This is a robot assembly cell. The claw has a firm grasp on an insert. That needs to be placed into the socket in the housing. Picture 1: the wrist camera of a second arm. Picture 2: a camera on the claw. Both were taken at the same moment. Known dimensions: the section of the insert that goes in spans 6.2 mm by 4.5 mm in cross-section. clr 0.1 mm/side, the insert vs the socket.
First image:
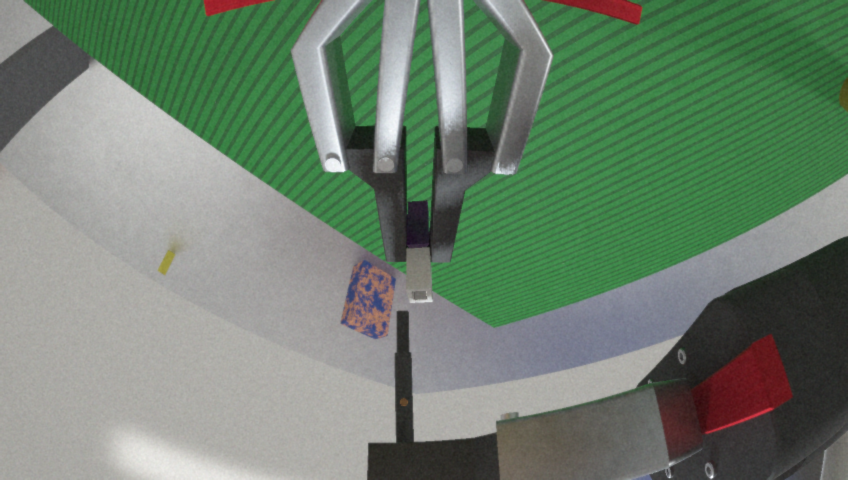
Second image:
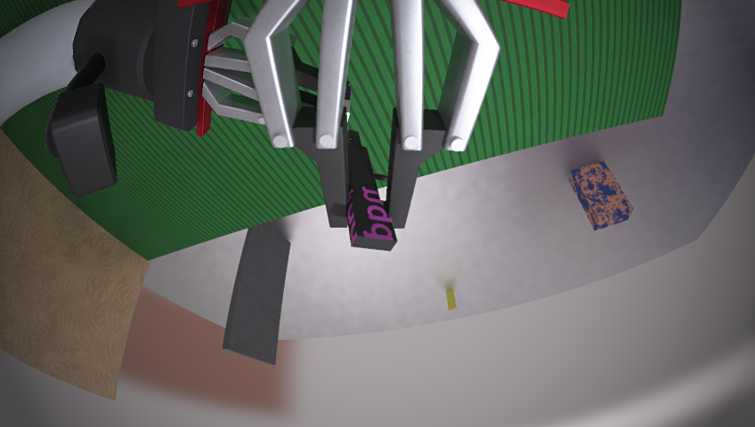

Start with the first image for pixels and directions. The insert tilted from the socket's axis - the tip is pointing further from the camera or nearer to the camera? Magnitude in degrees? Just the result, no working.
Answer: nearer, 6°
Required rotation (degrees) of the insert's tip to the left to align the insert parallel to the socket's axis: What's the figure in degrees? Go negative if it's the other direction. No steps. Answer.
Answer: -1
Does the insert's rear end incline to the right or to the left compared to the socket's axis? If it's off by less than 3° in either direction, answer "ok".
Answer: ok
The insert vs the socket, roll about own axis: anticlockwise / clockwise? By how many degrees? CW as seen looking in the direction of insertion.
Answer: clockwise, 7°
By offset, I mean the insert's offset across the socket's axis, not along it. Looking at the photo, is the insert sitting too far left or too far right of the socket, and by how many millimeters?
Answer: Too far left, 6 mm
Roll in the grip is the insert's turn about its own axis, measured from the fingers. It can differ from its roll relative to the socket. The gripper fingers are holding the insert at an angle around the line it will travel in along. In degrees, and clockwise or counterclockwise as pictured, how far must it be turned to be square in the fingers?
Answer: 21 degrees, counterclockwise
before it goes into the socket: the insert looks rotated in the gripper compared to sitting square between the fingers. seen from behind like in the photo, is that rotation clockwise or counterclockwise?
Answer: clockwise
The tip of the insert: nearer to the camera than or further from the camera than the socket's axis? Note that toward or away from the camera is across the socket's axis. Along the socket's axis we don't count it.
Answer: further
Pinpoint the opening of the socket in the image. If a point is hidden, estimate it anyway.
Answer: (419, 295)
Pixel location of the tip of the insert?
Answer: (402, 313)
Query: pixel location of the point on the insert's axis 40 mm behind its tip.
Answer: (404, 422)
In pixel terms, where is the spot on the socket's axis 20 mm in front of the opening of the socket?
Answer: (420, 350)
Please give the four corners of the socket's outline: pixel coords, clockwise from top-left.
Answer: (411, 291), (425, 291), (427, 299), (414, 300)
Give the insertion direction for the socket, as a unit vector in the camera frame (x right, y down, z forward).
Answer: [-0.02, -0.79, 0.62]
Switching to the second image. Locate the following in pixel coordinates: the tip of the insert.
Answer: (352, 133)
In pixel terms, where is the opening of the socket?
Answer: (339, 117)
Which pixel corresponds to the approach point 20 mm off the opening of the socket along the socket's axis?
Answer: (337, 135)
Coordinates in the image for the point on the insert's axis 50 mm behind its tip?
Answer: (364, 193)
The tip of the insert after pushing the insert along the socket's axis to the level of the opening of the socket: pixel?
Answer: (352, 131)
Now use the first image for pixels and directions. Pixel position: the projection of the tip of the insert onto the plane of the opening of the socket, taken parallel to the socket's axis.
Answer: (402, 308)
